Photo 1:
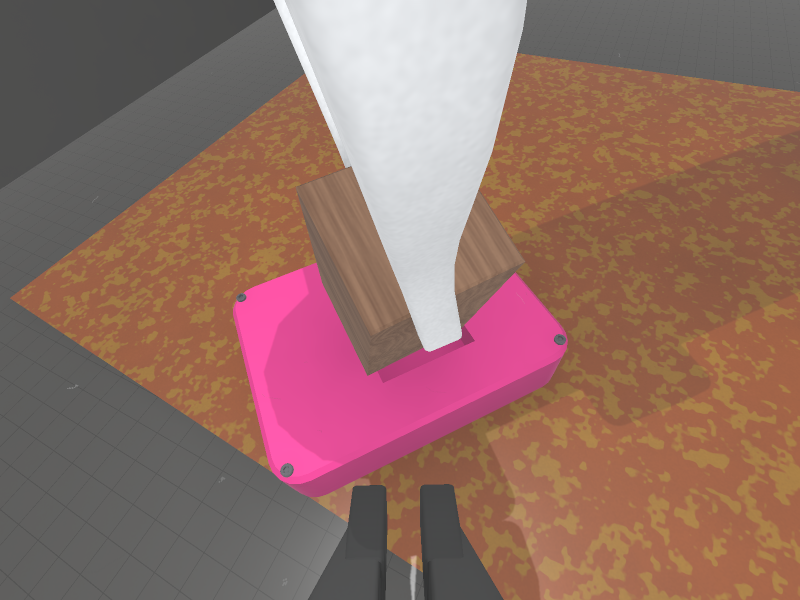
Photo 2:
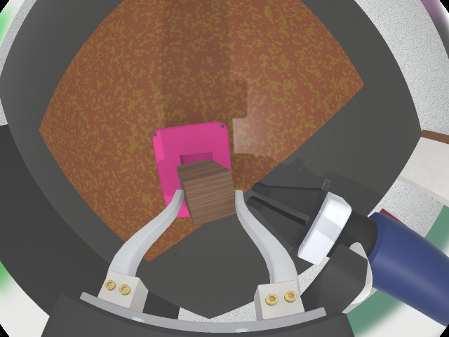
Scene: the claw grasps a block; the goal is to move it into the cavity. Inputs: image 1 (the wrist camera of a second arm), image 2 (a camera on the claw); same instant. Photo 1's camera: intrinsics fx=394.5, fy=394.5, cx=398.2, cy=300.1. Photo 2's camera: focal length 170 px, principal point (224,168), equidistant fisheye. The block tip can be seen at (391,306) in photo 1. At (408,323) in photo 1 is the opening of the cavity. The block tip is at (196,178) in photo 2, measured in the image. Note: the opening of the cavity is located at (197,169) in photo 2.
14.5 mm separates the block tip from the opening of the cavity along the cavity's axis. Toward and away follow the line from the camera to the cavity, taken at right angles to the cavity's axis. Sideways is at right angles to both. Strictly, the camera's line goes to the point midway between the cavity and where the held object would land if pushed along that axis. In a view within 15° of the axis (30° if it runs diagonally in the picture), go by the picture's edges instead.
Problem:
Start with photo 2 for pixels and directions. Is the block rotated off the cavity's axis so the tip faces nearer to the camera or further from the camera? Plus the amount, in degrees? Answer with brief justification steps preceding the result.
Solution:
Tip at (196,178)
50 mm back along its center line: (209,195)
If it were straight, that would be at (187,200)
The difference has a component of 11.2 px nearer to the camera
At about 1.12 px/mm, that's 11.2 / 1.12 = 10.0 mm
Its rear end leans asin(10.0 / 50) = 12° that way, so its tip points further from the camera
So: Further, 12°

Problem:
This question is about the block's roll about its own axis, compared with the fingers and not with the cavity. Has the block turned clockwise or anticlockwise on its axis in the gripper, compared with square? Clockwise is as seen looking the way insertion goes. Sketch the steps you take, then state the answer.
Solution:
Across its tip, its midline runs from (180,182) to (212,174)
Square in the fingers, that would run from (180,180) to (212,177)
So it's rolled about 9° anticlockwise
So: Anticlockwise

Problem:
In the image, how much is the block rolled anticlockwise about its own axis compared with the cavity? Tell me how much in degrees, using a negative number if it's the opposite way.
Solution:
3

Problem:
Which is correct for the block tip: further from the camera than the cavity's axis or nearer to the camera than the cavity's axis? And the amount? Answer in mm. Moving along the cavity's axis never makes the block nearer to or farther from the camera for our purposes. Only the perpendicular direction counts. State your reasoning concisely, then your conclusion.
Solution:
Photo 2: tip at (196,178), cavity at (197,169)
Photo 1: tip at (391,306), cavity at (408,323)
Let g be the gap along the axis, d the offset away from photo 2's camera, and s the offset to the right in photo 2
s ≈ 2.6 mm
In photo 2 it looks 9.1 mm out along the axis: 0.32 g + 0.95 d - 0.02 s = 9.1
In photo 1 it looks 6.5 mm out along the axis: 0.54 g + 0.17 d - 0.82 s = 6.5
Solving: g = 14.5 mm, d = 4.8 mm
So: Further, 4.8 mm

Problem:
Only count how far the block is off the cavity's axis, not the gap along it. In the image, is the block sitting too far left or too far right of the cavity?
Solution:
Right

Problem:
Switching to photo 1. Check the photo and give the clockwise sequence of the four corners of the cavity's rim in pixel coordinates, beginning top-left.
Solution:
(347,306), (429,272), (474,340), (382,383)

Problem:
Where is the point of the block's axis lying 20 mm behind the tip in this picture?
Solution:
(395,287)

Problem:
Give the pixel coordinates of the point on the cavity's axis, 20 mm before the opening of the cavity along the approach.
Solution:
(404,291)

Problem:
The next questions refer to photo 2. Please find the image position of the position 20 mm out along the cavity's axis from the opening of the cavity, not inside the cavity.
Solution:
(195,175)

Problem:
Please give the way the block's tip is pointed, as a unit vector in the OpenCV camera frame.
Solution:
[-0.35, -0.21, 0.91]

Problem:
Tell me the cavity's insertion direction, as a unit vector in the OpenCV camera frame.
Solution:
[-0.01, -0.28, 0.96]

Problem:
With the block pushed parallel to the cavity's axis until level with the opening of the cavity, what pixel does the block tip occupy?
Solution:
(198,174)

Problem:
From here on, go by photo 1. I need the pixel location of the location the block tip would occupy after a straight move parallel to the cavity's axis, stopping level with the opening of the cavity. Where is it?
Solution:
(395,328)
